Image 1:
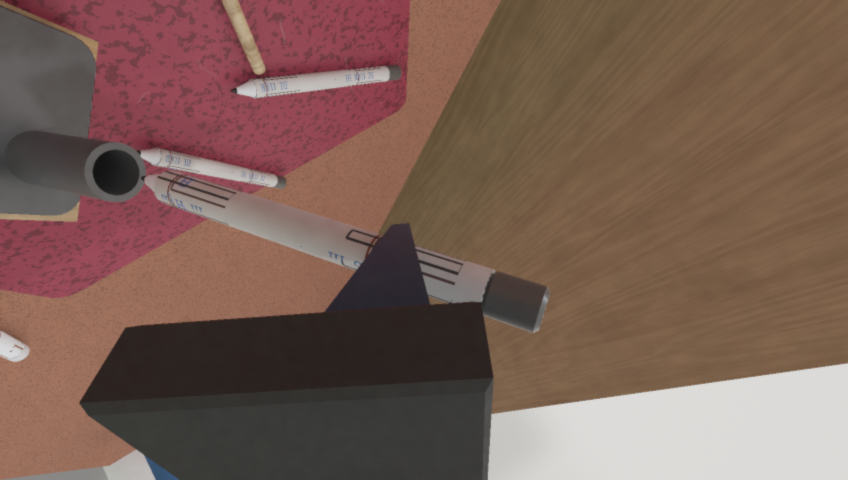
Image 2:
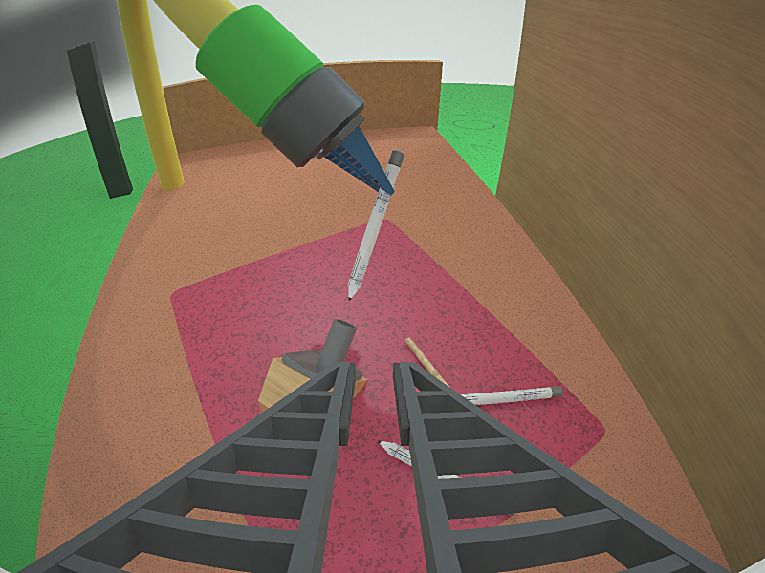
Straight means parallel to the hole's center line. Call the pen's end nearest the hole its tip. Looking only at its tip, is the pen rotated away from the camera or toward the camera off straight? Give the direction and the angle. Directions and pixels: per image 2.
Away from the camera, 4.6°

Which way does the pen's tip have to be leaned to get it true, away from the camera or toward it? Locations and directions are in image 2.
Toward

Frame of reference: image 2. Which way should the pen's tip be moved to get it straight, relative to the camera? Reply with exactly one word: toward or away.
toward

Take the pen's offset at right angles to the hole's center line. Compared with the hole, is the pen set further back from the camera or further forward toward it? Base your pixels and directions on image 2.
Further back

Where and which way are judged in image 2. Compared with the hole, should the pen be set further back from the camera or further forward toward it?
Further forward

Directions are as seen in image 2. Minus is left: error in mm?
-4.3 mm

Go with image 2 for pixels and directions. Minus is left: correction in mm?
4.3 mm

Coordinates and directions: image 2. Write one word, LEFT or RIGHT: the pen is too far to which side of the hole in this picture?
LEFT

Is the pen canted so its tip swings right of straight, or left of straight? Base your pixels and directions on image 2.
Right

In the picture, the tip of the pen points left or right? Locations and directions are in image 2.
right
